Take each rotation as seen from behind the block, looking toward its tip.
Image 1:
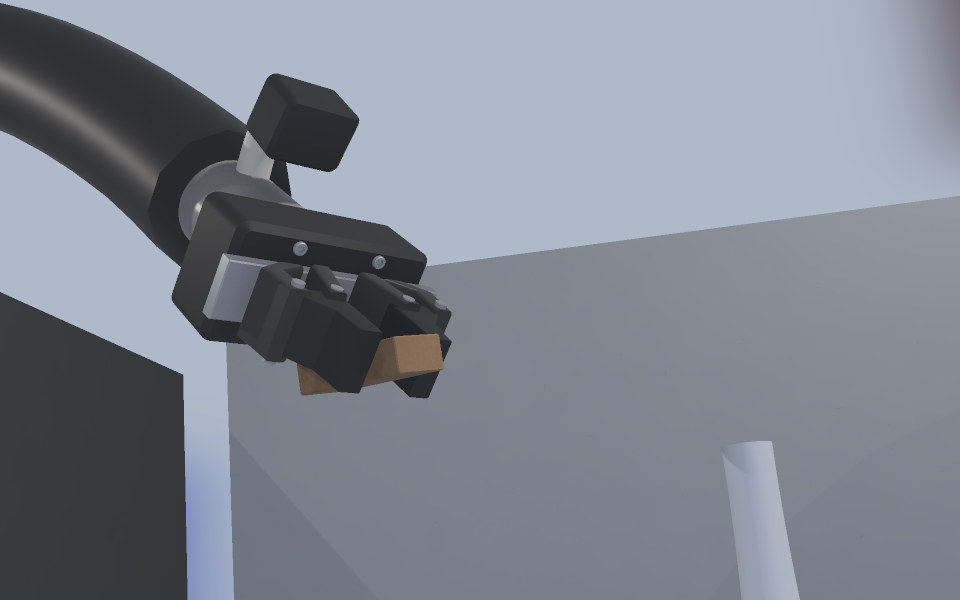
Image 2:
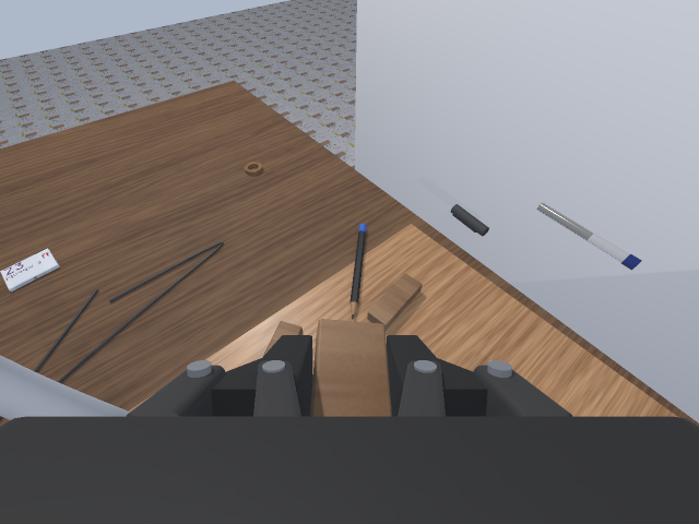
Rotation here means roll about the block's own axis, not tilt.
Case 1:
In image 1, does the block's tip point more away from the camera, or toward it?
toward
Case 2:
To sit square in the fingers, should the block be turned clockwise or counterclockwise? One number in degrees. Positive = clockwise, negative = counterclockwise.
-8
